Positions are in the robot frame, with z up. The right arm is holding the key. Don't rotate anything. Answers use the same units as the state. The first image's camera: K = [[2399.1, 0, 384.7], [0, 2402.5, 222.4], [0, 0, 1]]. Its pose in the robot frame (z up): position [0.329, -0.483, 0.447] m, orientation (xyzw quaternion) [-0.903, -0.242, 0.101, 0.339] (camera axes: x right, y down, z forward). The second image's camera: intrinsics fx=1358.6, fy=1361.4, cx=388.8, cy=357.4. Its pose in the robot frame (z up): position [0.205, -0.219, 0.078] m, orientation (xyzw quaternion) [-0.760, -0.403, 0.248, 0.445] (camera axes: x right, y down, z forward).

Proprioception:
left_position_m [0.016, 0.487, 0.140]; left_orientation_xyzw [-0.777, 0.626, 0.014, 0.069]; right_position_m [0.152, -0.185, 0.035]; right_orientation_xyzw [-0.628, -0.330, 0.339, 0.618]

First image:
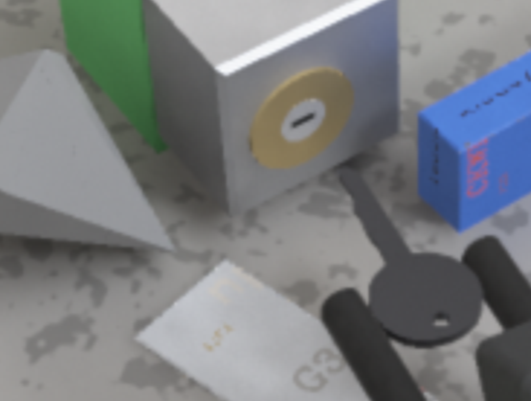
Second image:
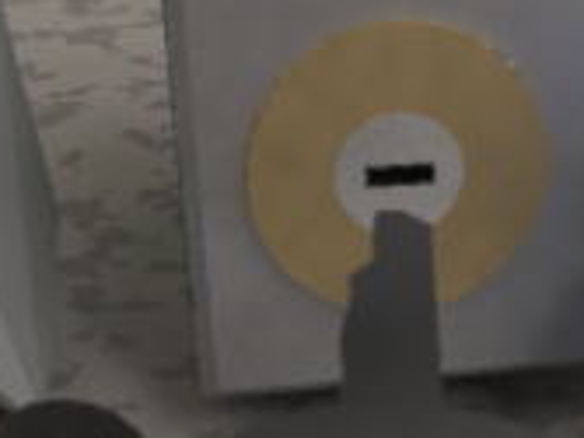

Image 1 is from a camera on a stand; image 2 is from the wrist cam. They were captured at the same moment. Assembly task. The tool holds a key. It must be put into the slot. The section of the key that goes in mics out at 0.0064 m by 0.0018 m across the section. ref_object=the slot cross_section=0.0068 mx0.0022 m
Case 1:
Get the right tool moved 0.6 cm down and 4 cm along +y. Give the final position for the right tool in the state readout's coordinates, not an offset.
[0.152, -0.145, 0.029]
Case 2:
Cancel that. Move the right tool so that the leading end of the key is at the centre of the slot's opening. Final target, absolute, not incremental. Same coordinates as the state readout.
[0.133, -0.171, 0.030]
